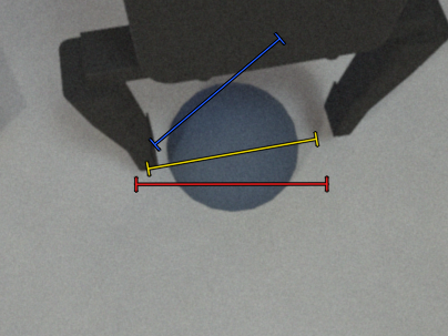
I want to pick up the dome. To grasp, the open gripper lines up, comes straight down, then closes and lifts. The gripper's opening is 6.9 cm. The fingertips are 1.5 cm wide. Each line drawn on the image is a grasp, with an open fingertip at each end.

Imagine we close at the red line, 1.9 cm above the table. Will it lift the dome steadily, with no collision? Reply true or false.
false
